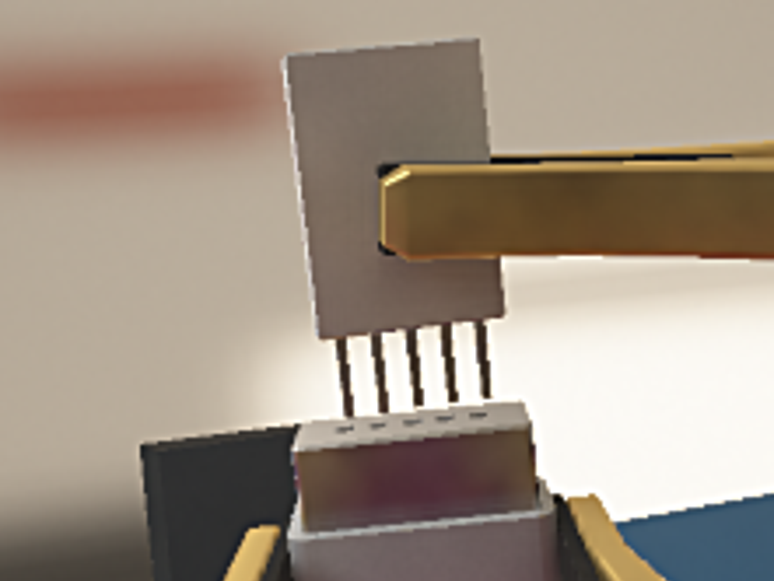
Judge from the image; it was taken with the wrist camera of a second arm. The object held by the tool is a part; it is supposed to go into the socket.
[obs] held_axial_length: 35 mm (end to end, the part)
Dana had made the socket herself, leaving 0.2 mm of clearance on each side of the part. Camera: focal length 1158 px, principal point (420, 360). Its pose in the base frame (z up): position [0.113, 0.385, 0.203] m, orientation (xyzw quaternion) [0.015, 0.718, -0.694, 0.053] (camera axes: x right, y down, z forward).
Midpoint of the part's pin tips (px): (418, 407)
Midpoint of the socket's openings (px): (411, 422)
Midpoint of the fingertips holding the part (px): (373, 205)
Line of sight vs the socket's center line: 75°
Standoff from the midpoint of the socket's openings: 2.4 mm
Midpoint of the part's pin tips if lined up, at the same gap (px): (409, 399)
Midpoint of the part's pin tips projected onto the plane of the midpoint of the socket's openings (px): (421, 430)
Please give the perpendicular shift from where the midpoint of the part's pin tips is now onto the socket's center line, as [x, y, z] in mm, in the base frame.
[1.1, -3.5, 0.6]
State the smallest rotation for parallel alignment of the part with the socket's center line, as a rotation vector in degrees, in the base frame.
[-3, 0, 0]
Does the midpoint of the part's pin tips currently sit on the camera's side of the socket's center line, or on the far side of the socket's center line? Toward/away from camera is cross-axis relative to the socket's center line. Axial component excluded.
Camera's side
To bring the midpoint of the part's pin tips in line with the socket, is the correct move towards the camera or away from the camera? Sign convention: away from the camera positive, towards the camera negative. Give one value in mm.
3.6
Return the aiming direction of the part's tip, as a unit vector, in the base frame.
[-0.01, -0.12, -0.99]
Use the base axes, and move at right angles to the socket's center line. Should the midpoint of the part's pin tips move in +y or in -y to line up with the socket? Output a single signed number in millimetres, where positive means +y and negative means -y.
-3.5
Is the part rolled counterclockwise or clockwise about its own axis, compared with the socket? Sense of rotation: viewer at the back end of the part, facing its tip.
Counterclockwise
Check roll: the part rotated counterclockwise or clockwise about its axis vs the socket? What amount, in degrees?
Counterclockwise, 10°
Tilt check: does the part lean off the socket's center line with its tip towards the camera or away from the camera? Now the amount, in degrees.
Towards, 3°
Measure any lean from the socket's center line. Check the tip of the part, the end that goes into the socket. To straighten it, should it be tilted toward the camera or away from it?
Away from it
